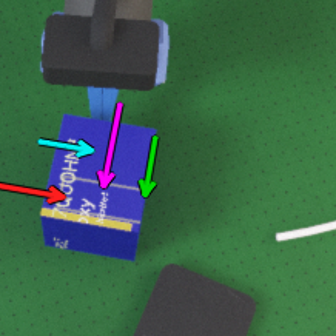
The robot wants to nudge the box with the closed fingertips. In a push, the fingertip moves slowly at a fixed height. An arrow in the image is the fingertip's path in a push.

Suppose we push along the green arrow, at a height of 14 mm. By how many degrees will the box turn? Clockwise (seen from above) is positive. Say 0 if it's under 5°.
22
